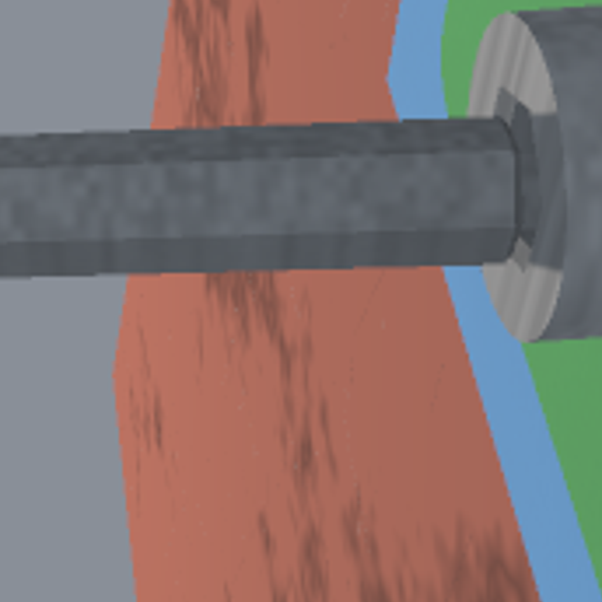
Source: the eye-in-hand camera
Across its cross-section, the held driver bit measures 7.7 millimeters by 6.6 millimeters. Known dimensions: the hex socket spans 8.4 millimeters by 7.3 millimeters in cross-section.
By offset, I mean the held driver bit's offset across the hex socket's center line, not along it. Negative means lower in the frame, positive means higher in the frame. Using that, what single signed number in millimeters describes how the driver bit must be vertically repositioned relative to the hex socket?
+0.6 mm

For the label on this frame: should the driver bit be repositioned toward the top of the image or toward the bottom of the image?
Top

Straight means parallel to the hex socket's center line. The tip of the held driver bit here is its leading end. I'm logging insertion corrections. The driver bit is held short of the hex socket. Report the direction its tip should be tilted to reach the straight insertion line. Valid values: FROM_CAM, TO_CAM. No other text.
FROM_CAM

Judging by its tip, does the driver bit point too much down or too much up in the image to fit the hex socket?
down

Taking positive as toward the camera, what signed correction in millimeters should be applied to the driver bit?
-1.4 mm
